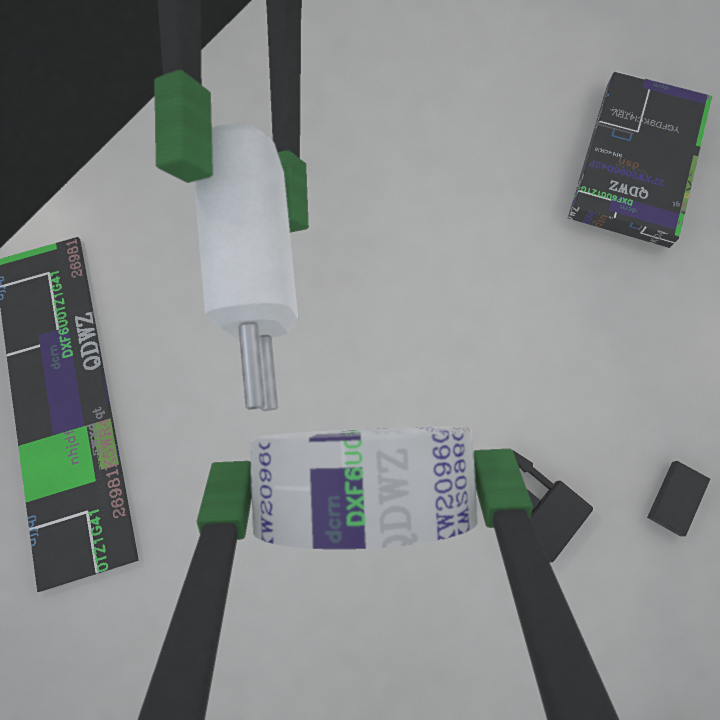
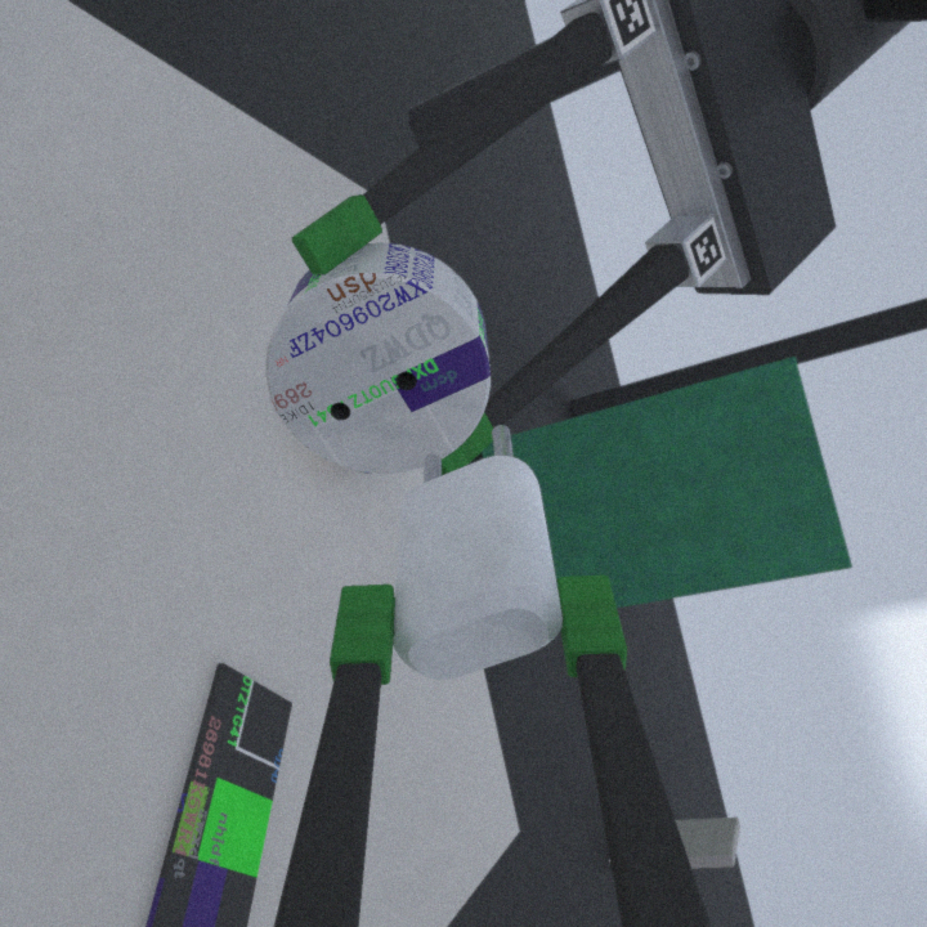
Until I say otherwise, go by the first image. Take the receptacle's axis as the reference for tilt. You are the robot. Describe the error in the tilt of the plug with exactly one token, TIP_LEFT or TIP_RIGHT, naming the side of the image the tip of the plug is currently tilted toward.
TIP_RIGHT
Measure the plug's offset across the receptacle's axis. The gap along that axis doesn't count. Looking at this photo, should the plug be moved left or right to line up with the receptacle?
It should be moved right.
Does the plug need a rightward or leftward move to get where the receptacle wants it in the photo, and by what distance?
Rightward, 21 mm
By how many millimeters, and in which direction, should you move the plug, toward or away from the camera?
14 mm away from the camera
